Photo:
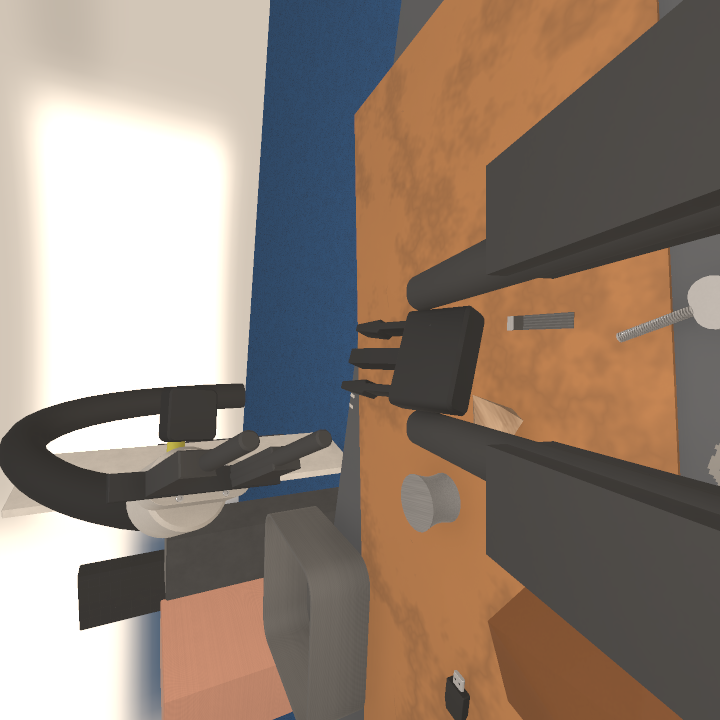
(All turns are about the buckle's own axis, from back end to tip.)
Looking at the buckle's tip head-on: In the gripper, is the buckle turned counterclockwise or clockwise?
Counterclockwise
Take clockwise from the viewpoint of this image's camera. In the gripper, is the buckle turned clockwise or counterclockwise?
Clockwise
